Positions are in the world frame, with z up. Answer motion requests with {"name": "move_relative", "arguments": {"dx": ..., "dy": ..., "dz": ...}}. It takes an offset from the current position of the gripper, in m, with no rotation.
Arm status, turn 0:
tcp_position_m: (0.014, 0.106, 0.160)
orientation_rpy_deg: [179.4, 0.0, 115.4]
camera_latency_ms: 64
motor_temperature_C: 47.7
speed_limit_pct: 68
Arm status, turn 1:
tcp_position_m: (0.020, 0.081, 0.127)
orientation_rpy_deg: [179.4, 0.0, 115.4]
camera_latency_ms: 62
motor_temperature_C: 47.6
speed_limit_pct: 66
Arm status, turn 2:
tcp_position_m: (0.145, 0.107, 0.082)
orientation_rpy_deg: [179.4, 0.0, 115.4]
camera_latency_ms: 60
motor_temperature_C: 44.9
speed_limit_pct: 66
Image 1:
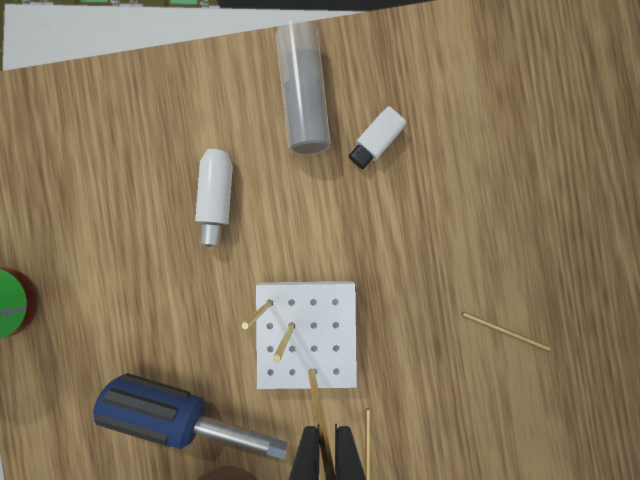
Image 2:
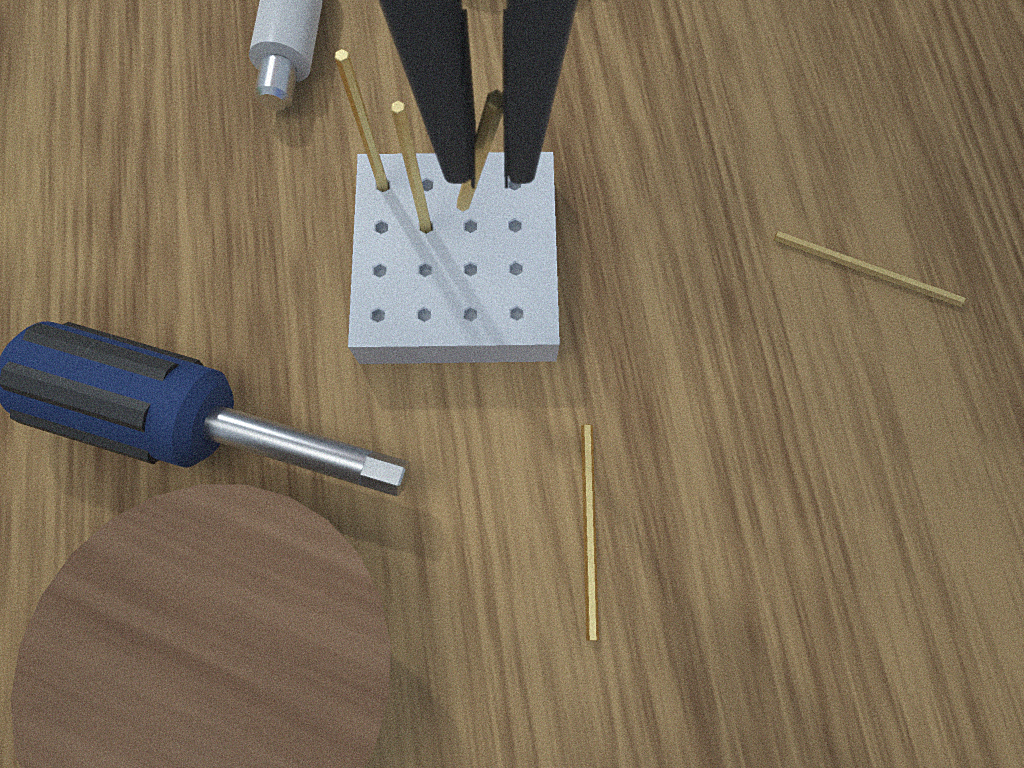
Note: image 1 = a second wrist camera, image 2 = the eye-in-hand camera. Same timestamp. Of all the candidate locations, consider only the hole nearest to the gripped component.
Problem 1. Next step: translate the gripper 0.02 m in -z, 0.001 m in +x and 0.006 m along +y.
{"name": "move_relative", "arguments": {"dx": 0.001, "dy": 0.006, "dz": -0.020}}

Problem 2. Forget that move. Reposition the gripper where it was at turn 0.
{"name": "move_relative", "arguments": {"dx": -0.131, "dy": -0.001, "dz": 0.078}}
